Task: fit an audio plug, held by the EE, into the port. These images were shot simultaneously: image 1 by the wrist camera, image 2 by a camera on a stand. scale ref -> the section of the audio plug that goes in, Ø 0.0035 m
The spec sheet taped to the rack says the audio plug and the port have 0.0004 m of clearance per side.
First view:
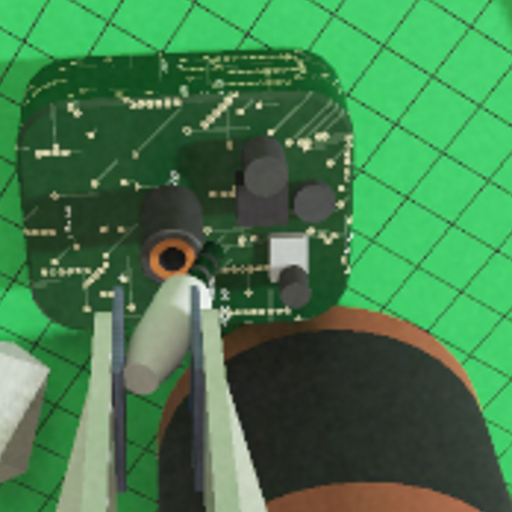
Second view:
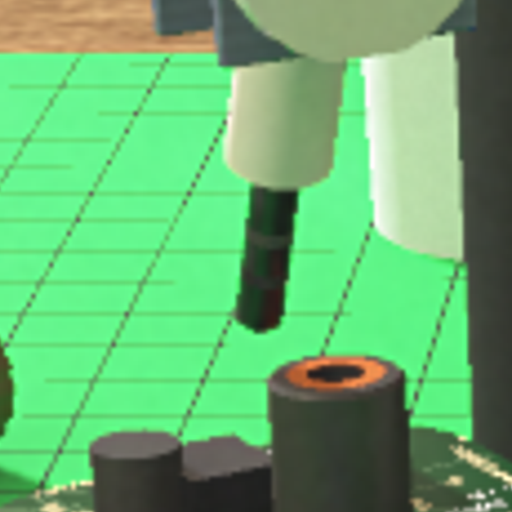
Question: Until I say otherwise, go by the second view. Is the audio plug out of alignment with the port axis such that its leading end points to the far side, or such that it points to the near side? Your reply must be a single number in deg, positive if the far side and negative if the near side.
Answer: +17

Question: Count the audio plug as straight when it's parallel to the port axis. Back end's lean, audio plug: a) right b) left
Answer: a

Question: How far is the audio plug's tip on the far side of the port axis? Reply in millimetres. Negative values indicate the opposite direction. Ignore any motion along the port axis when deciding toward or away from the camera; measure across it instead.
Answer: +4.3

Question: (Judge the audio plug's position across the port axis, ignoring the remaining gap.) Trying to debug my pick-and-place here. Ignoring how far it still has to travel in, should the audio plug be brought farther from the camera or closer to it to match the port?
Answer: Closer

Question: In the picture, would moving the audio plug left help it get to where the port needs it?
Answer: No

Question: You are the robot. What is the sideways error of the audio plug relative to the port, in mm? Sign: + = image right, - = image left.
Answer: -5.3 mm
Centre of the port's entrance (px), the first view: (172, 259)
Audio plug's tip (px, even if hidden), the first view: (213, 249)
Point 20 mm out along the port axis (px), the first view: (175, 330)
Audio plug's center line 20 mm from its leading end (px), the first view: (173, 320)
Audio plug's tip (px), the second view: (258, 323)
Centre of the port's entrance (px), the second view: (336, 373)
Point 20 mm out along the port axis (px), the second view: (321, 102)
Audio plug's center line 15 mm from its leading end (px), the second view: (280, 147)
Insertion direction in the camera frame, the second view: [0.01, 0.93, 0.38]
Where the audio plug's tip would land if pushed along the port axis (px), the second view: (260, 358)
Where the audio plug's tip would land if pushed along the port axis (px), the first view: (212, 240)

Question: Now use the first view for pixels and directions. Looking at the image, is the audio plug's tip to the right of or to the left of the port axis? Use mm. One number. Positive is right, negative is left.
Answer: +6.3

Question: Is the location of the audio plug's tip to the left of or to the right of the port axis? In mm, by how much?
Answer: Right, 6.3 mm
